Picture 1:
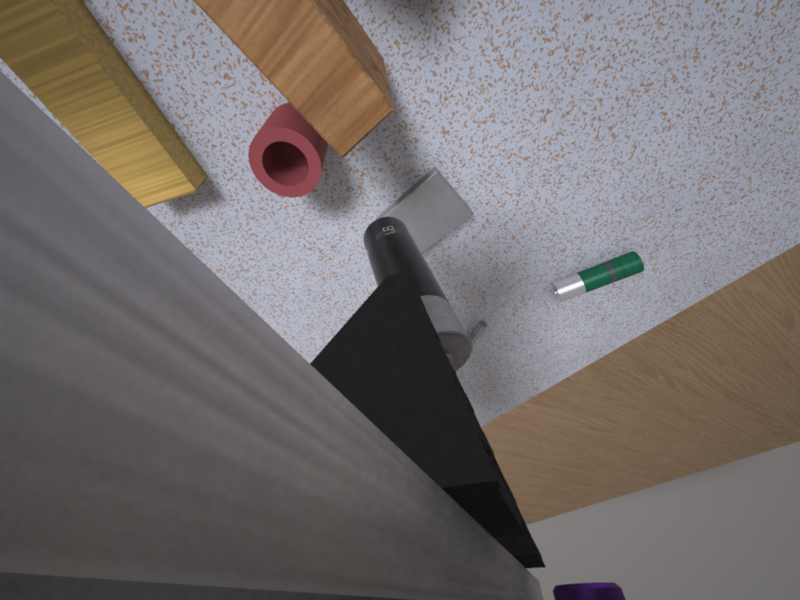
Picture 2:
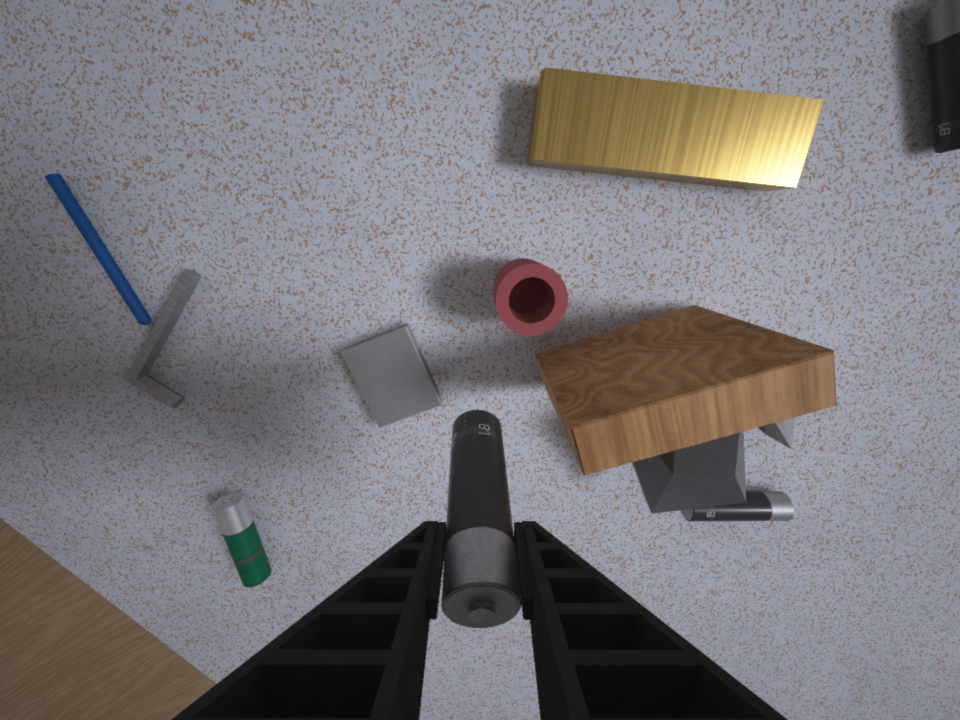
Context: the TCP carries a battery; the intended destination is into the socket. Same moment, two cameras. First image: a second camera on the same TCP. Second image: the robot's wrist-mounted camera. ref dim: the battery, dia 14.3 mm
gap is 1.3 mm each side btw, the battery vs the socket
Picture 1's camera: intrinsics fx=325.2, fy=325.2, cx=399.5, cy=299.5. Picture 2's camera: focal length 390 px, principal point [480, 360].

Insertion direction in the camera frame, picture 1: [-0.07, -0.70, 0.71]

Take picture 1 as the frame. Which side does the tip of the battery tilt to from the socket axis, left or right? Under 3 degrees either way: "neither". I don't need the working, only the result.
Left
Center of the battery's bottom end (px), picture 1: [385, 237]
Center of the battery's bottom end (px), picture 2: [476, 428]
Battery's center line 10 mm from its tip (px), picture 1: [393, 254]
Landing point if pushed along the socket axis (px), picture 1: [381, 181]

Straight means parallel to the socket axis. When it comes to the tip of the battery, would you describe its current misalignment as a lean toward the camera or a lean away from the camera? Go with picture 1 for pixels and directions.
Away

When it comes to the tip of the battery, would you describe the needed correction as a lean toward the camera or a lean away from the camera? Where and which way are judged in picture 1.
Toward
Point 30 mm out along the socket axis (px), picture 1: [268, 203]
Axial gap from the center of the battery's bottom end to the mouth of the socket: 39.7 mm
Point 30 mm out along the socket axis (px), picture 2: [545, 317]
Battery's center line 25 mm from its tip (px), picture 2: [478, 496]
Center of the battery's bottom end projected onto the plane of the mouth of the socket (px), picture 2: [477, 380]
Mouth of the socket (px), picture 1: [285, 164]
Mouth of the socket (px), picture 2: [531, 300]
